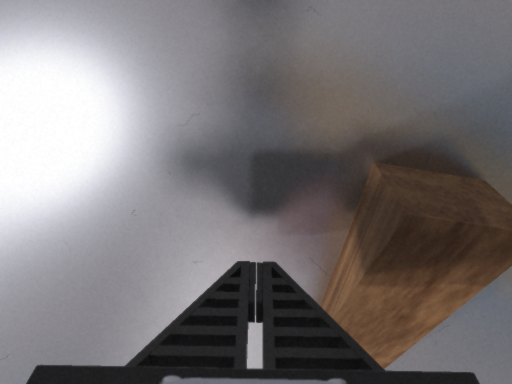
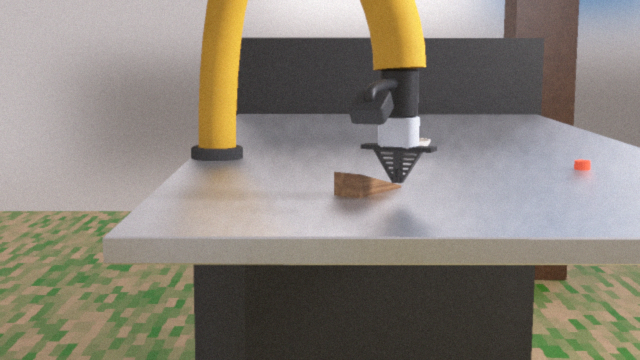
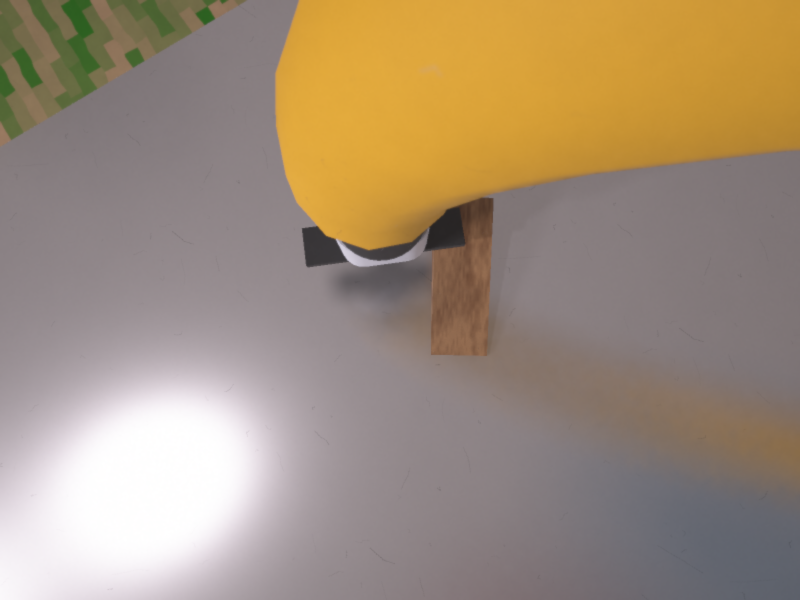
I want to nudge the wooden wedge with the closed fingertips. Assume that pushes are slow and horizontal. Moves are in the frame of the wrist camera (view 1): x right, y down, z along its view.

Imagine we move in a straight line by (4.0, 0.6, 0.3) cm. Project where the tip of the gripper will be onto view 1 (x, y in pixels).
(370, 286)

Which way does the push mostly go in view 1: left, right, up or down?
right

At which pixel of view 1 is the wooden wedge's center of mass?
(398, 276)

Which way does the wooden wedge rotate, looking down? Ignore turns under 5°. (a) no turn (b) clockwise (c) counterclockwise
a

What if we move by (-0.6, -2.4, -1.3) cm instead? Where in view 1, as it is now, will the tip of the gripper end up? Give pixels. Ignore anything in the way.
(235, 203)

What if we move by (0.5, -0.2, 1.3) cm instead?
(269, 258)

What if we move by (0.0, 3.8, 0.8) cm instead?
(256, 370)
